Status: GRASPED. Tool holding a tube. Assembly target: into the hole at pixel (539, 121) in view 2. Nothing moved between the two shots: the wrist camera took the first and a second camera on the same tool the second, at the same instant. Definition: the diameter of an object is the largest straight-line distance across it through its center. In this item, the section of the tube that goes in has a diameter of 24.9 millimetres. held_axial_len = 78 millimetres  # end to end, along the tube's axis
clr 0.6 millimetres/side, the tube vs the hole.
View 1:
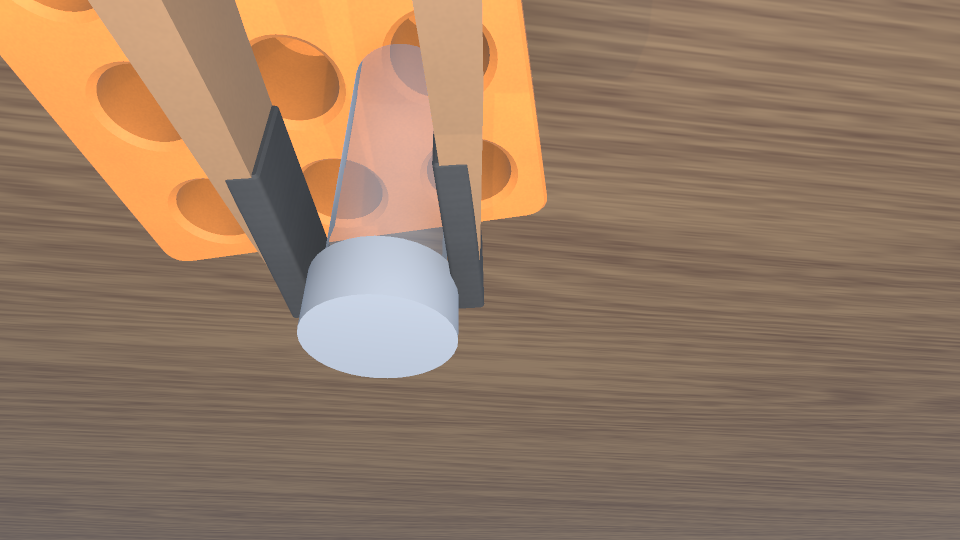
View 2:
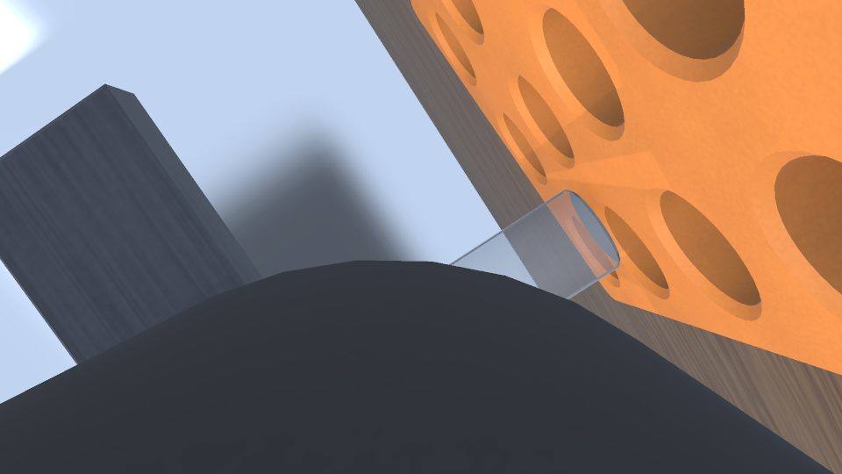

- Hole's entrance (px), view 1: (288, 85)
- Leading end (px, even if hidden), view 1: (404, 83)
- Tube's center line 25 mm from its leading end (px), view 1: (397, 148)
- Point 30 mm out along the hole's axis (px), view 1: (267, 160)
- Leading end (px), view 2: (593, 226)
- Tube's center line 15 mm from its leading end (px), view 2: (546, 257)
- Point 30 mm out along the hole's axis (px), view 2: (445, 185)
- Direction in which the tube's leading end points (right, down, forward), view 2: [0.84, -0.55, -0.06]
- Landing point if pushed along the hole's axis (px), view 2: (604, 219)
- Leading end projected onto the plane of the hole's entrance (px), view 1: (404, 75)
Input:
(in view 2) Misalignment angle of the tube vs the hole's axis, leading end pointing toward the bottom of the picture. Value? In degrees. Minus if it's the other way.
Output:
+1
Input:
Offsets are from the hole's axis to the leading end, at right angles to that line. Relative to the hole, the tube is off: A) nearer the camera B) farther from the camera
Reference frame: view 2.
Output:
B
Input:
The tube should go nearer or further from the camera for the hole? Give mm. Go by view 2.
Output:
Nearer, 3 mm.
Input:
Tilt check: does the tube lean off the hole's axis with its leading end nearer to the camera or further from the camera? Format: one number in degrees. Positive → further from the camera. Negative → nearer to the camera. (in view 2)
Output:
-2
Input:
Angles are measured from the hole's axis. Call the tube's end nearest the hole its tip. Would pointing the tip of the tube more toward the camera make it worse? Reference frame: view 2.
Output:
Yes
